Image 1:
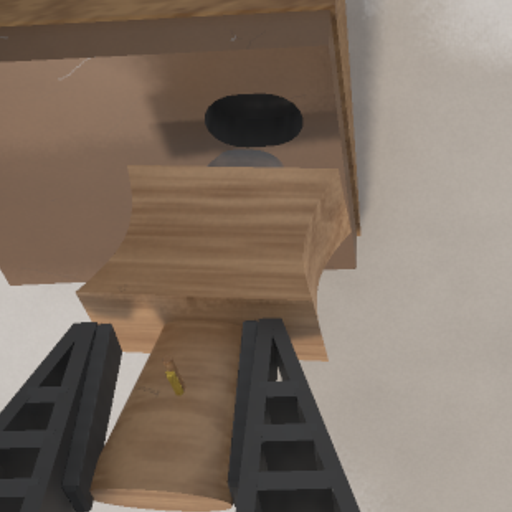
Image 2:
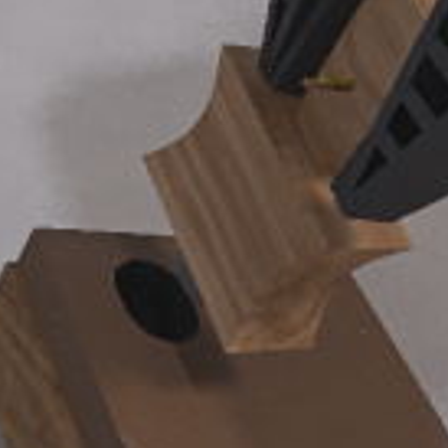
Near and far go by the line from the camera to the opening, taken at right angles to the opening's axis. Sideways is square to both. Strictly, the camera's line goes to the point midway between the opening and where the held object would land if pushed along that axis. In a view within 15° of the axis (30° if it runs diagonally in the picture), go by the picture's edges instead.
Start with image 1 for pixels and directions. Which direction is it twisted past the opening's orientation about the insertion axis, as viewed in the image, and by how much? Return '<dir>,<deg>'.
counterclockwise,3

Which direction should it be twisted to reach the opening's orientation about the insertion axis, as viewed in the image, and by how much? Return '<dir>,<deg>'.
clockwise,3

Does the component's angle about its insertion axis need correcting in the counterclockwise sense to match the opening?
No.

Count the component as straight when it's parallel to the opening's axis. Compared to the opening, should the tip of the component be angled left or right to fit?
Left.

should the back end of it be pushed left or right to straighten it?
right

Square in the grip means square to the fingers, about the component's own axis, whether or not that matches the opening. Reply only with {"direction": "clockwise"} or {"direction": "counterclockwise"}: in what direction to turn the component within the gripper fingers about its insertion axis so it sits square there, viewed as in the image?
{"direction": "clockwise"}

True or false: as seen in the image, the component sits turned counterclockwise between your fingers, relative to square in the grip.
True

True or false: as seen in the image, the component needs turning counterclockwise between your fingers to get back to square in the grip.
False

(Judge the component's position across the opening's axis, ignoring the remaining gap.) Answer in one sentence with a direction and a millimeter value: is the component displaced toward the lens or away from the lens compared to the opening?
It is displaced 4.6 mm away from the lens.

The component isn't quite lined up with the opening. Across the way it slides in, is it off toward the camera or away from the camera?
away
